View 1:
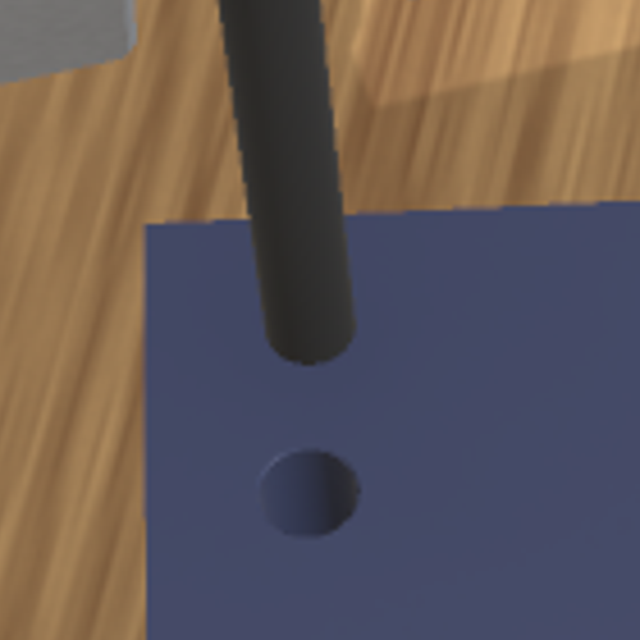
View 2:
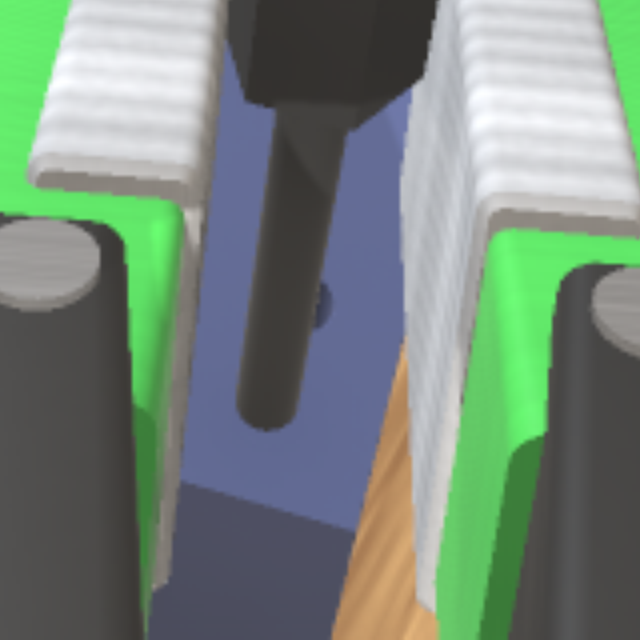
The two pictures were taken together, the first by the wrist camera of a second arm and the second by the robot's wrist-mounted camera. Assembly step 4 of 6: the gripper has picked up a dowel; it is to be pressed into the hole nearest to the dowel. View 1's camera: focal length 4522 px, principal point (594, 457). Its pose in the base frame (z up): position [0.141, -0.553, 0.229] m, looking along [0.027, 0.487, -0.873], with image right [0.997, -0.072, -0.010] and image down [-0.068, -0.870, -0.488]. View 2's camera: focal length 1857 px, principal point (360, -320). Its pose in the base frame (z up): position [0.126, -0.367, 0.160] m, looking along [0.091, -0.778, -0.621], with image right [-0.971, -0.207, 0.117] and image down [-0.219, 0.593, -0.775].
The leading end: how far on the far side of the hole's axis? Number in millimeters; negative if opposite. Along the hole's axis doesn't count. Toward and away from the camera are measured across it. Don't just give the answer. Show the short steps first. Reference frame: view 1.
View 1: leading end at (311, 332), hole at (307, 492)
View 2: leading end at (266, 406), hole at (302, 301)
Let g be the gap along the axis, d the offset away from view 1's camera, and s the offset to the right in view 1
s ≈ 1.2 mm
In view 1 it looks 7.8 mm out along the axis: 0.49 g + 0.87 d = 7.8
In view 2 it looks -7.3 mm out along the axis: 0.55 g - 0.84 d + 0.01 s = -7.3
Solving: g = 0.2 mm, d = 8.8 mm
Answer: 8.8
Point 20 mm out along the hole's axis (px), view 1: (278, 276)
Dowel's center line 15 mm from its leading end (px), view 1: (290, 167)
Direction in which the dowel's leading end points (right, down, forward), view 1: [0.01, 0.49, 0.87]
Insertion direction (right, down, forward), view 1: [0.01, 0.49, 0.87]
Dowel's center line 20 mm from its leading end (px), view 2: (292, 240)
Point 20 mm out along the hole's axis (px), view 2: (330, 135)
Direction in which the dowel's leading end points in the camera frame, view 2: [-0.12, 0.78, 0.62]
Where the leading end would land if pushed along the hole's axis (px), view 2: (265, 407)
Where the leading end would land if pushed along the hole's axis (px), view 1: (311, 334)
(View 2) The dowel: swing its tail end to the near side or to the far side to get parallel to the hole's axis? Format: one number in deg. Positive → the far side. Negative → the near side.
0
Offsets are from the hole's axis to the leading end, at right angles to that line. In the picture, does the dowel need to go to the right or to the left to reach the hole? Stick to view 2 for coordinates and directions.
It needs to go to the right.
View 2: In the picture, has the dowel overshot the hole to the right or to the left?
It has overshot to the left.
